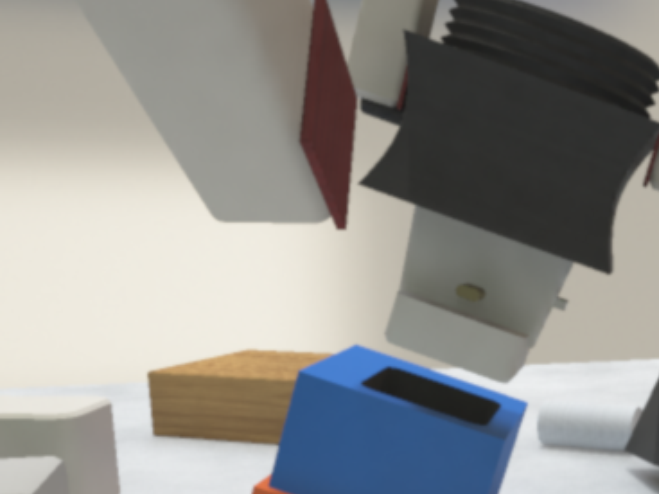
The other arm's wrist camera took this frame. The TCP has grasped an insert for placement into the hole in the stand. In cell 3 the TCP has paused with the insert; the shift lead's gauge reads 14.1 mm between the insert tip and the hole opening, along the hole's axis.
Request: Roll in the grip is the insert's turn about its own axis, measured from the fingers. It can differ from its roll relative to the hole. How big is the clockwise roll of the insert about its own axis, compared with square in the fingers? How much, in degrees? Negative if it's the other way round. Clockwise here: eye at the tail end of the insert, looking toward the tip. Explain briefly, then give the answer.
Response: Across its tip, its midline runs from (398, 335) to (513, 377)
Square in the fingers, that would run from (398, 335) to (513, 377)
So it's rolled about 0°
Answer: 0
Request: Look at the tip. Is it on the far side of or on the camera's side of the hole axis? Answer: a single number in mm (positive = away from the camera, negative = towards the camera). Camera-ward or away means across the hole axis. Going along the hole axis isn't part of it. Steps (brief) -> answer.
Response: Tip at (455, 356), hole at (434, 394)
Gap along the axis ≈ 14.1 mm
Pushed straight in, it lands at (439, 410)
Its miss has a component of 13.6 px towards the camera
Scale that way ≈ 0.92 px/mm
Offset = 13.6 / 0.92 = 14.8 mm
Answer: -14.8
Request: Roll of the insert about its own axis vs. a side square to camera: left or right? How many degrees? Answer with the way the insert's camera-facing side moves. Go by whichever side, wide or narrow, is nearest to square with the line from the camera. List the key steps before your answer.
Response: Across its tip, its midline runs from (398, 335) to (513, 377)
Square to the camera, that would run from (396, 336) to (513, 375)
So it's rolled about 7° left
Answer: 7° left
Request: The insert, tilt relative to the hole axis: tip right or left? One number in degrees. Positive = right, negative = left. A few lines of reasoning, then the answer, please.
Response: Tip at (455, 356)
50 mm back along its center line: (521, 155)
If it were straight, that would be at (517, 153)
The difference has a component of 5.0 px right
At about 4.34 px/mm, that's 5.0 / 4.34 = 1.2 mm
Its tail end leans asin(1.2 / 50) = 1° that way, so its tip points left
Answer: -1
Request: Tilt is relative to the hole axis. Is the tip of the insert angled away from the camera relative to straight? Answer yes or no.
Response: no
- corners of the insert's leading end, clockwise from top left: (383, 341), (411, 330), (520, 369), (506, 385)
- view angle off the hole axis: 77°
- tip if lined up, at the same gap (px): (449, 343)
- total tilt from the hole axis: 2°
